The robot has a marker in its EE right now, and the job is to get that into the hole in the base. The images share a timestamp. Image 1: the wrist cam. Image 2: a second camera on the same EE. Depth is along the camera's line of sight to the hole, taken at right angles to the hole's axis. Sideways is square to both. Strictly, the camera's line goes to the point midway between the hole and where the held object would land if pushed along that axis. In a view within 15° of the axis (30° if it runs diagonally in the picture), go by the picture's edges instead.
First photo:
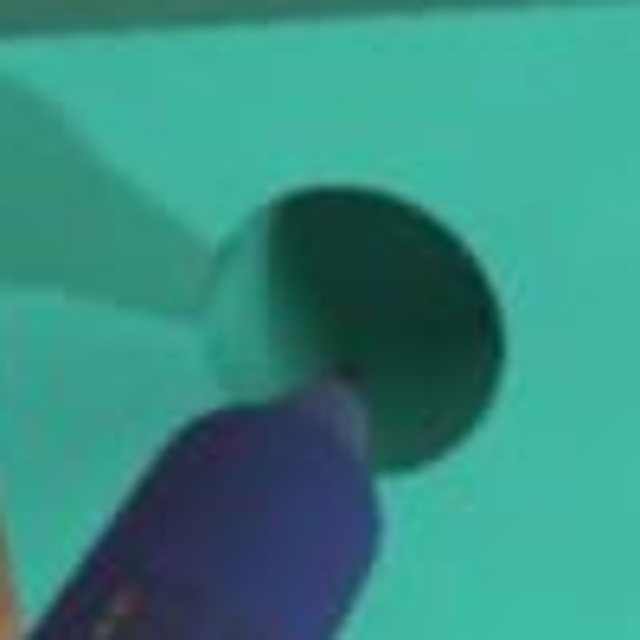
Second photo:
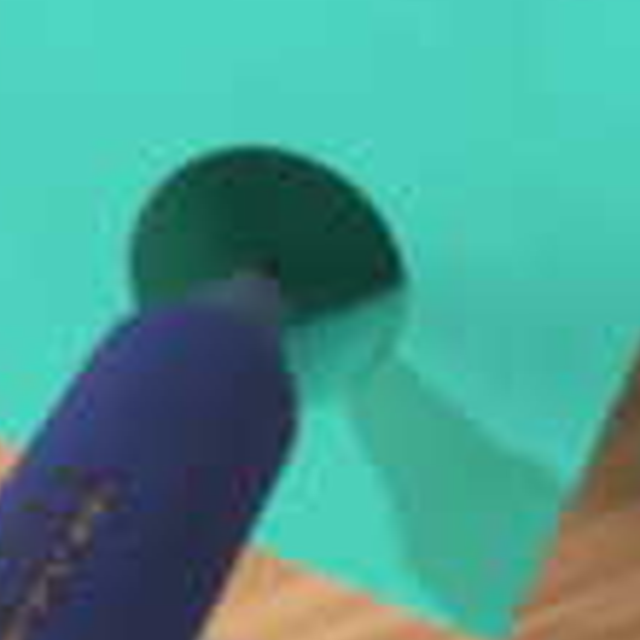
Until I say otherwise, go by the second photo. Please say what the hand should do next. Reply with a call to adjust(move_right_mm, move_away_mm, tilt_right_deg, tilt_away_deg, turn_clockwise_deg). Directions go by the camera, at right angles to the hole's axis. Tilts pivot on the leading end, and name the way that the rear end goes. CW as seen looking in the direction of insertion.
adjust(0.2, 2.2, 0, 0, 0)
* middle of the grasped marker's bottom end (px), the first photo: (350, 373)
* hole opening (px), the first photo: (352, 334)
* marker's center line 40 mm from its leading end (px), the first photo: (225, 579)
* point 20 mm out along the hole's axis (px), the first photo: (295, 426)
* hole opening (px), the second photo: (267, 281)
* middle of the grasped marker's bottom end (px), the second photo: (272, 267)
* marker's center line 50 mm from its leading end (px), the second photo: (120, 528)
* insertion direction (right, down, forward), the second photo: [0.01, -0.50, 0.86]
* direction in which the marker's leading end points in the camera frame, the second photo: [0.01, -0.50, 0.86]
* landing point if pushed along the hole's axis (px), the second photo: (278, 257)
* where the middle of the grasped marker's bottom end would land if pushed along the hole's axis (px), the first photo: (356, 364)
